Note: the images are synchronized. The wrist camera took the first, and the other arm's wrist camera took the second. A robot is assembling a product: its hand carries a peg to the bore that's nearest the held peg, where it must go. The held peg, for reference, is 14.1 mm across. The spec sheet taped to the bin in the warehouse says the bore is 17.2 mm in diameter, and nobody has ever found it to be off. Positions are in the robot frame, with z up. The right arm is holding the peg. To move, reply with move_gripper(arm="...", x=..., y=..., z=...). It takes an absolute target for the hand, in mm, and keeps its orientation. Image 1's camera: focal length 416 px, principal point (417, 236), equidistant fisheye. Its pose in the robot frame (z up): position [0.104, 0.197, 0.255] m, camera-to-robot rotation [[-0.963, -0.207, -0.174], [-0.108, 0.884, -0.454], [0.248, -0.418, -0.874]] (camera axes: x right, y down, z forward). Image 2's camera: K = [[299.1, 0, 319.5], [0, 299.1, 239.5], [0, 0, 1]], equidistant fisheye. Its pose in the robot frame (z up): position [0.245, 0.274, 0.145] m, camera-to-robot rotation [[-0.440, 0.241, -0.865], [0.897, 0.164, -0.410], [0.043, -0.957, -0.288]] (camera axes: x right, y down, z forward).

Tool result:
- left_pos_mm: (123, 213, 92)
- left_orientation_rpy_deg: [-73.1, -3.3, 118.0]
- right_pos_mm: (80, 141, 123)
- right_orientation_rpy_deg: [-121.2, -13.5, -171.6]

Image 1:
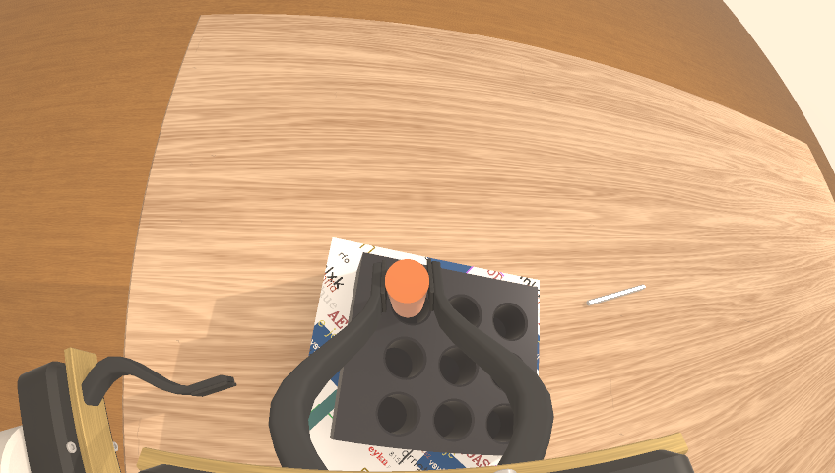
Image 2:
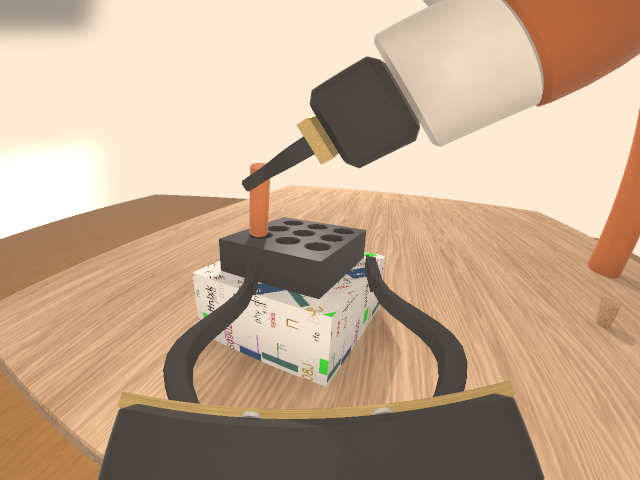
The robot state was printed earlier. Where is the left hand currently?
(123, 213, 92)
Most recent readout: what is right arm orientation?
[-121.2, -13.5, -171.6]
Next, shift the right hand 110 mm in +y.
move_gripper(arm="right", x=80, y=251, z=123)
